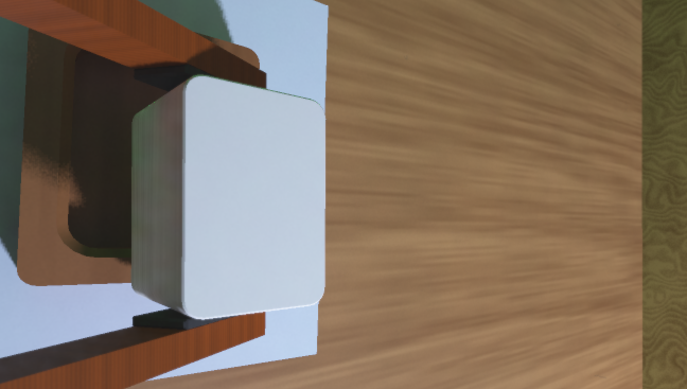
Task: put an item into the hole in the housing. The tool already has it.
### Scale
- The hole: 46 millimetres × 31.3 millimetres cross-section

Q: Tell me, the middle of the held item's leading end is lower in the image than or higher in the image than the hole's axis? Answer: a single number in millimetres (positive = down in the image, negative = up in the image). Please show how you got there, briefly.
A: Leading end at (197, 205), hole at (156, 151)
Gap along the axis ≈ 4.6 mm
Pushed straight in, it lands at (192, 206)
Its miss has a component of 52.5 px down in the image
Scale that way ≈ 4.15 px/mm
Offset = 52.5 / 4.15 = 12.7 mm
=> 12.7
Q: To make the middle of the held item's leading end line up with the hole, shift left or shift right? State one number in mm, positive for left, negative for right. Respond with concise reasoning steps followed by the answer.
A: Leading end at (197, 205), hole at (156, 151)
Gap along the axis ≈ 4.6 mm
Pushed straight in, it lands at (192, 206)
Its miss has a component of 36.0 px right
Scale that way ≈ 4.66 px/mm
Offset = 36.0 / 4.66 = 7.7 mm
=> 7.7
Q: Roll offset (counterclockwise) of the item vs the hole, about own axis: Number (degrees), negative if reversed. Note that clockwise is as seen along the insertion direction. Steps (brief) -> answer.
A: Across its leading end, its midline runs from (197, 292) to (198, 118)
Matched to the hole, that would run from (194, 293) to (201, 118)
So it's rolled about 2° counterclockwise
=> 2
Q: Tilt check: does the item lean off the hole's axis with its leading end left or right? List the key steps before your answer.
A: Leading end at (197, 205)
30 mm back along its center line: (251, 200)
If it were straight, that would be at (241, 199)
The difference has a component of 9.7 px right
At about 5.3 px/mm, that's 9.7 / 5.3 = 1.8 mm
Its tail end leans asin(1.8 / 30) = 3° that way, so its leading end points left
=> left
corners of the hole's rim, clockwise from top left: (77, 34), (229, 72), (222, 249), (67, 248)
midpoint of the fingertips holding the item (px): (244, 204)
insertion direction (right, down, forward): [-0.66, 0.00, 0.75]
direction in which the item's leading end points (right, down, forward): [-0.71, -0.01, 0.71]
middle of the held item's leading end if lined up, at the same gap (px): (160, 148)
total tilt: 4 degrees
